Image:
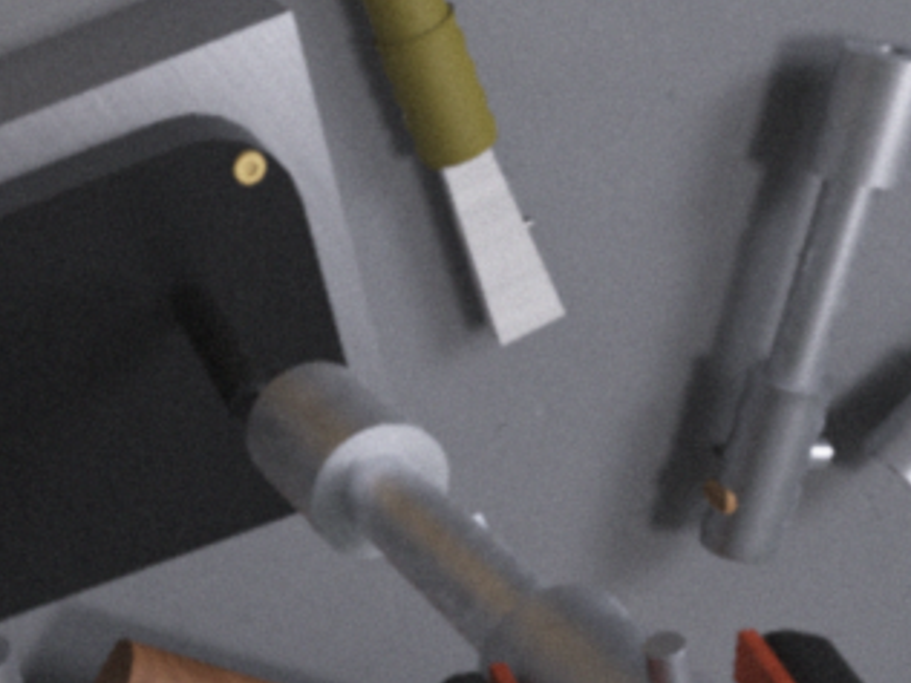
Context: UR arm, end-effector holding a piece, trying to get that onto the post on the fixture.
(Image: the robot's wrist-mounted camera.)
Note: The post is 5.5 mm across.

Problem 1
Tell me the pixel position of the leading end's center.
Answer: (308, 424)
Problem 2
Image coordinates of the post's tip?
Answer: (254, 406)
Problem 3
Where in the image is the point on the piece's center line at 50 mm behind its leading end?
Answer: (546, 650)
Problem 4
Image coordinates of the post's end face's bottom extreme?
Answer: (252, 421)
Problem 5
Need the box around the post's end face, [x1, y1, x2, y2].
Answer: [237, 391, 270, 421]
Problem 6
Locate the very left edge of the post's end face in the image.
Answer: (237, 407)
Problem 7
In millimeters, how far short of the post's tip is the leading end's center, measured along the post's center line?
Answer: 9 mm
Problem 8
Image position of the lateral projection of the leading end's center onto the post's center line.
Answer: (275, 441)
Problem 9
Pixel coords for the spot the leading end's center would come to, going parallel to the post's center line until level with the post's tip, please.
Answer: (286, 389)
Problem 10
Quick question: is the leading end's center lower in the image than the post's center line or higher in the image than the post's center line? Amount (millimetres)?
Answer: Higher, 2 mm
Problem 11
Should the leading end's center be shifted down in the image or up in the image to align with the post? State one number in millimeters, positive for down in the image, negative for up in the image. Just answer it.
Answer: 2
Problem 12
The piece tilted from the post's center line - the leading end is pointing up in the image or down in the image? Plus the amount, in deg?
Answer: Down, 3°
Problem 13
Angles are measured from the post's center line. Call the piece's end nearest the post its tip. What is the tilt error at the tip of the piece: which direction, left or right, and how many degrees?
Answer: Left, 6°
